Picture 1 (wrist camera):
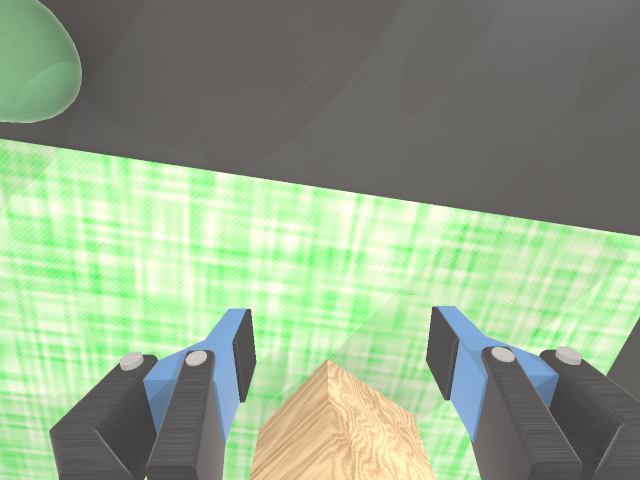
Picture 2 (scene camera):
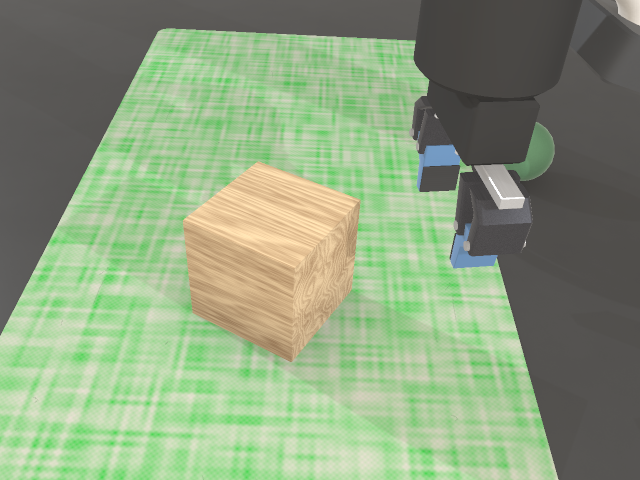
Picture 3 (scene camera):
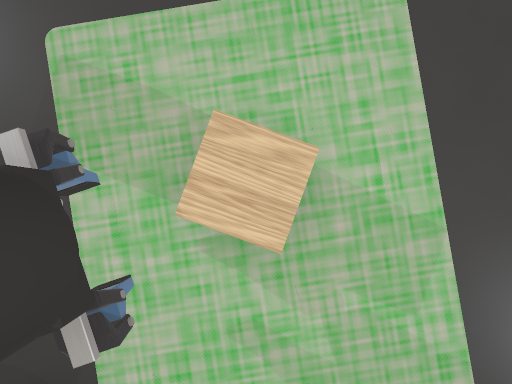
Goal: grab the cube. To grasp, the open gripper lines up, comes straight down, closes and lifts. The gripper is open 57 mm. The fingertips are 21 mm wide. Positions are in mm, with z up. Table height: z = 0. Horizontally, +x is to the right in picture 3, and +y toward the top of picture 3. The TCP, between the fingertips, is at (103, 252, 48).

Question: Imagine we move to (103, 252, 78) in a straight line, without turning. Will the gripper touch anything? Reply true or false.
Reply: false

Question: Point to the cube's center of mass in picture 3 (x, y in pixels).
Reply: (248, 183)
